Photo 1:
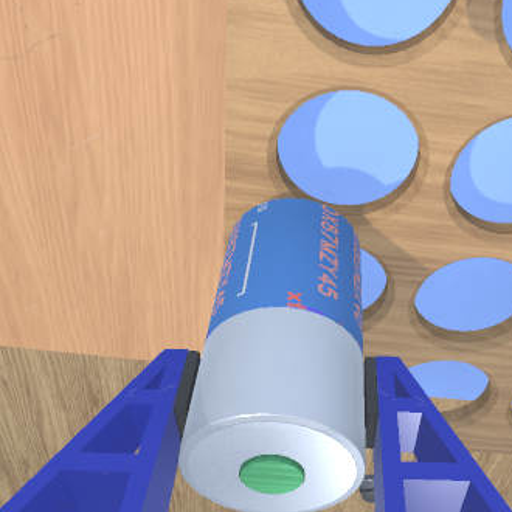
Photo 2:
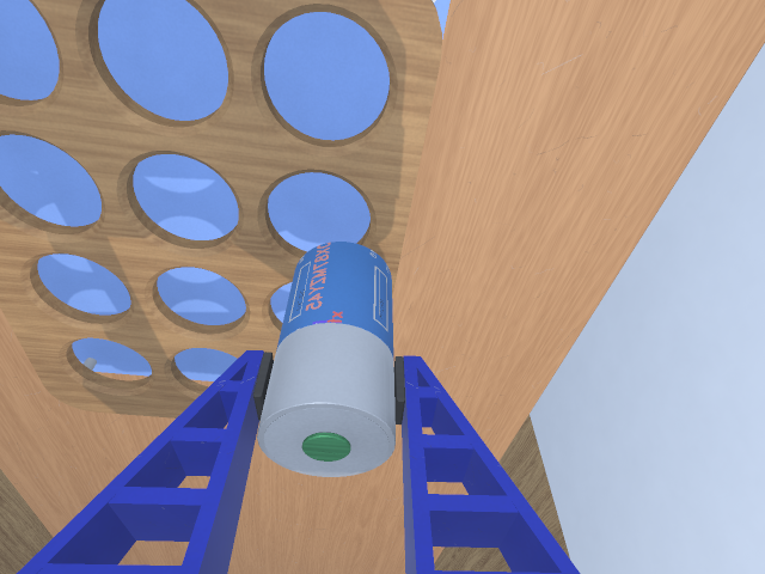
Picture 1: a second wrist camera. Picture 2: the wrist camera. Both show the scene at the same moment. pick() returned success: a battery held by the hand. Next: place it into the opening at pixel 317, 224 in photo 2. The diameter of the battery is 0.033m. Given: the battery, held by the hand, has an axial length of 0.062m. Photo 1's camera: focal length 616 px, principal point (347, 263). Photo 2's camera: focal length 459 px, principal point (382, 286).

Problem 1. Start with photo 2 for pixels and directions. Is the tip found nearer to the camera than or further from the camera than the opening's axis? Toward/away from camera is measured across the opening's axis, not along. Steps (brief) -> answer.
Photo 2: tip at (343, 280), opening at (317, 224)
Photo 1: tip at (294, 251), opening at (327, 292)
Let g be the gap along the axis, d the offset away from photo 2's camera, and s the offset to the right in photo 2
s ≈ 11.0 mm
In photo 2 it looks 16.9 mm out along the axis: 0.56 g + 0.83 d - 0.05 s = 16.9
In photo 1 it looks -10.2 mm out along the axis: 0.69 g - 0.72 d - 0.1 s = -10.2
Solving: g = 5.1 mm, d = 17.6 mm
Answer: further
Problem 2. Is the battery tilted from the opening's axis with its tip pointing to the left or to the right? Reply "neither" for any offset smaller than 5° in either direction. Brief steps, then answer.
Tip at (343, 280)
50 mm back along its center line: (330, 405)
If it were straight, that would be at (330, 405)
The difference has a component of 0.0 px to the right
At about 3.9 px/mm, that's 0.0 / 3.9 = 0.0 mm
Its back end leans asin(0.0 / 50) = 0° that way
Answer: neither
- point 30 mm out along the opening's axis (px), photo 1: (323, 378)
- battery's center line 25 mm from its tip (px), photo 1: (287, 323)
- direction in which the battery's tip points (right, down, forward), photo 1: [0.00, -0.65, 0.76]
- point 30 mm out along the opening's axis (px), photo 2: (305, 284)
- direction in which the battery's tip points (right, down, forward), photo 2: [0.00, -0.65, 0.76]
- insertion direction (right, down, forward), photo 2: [0.00, -0.65, 0.76]
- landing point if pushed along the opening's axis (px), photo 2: (344, 271)
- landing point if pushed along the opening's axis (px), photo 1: (296, 238)
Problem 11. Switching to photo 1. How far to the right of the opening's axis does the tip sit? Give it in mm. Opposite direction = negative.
-9.2
